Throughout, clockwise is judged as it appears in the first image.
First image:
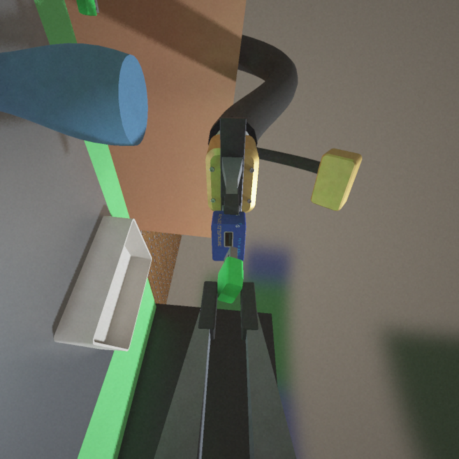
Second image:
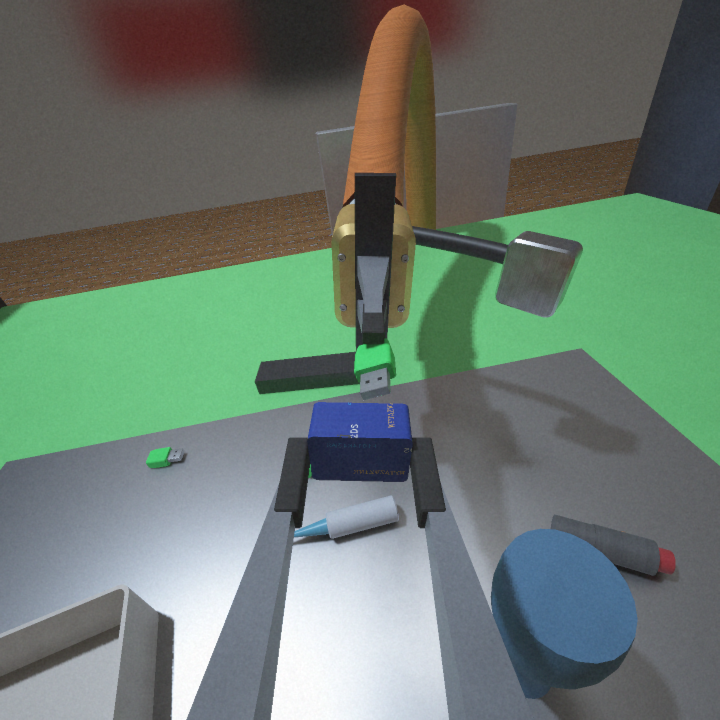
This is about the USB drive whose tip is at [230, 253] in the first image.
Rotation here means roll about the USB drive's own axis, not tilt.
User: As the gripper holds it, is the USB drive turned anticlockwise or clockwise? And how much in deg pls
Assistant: clockwise, 21°
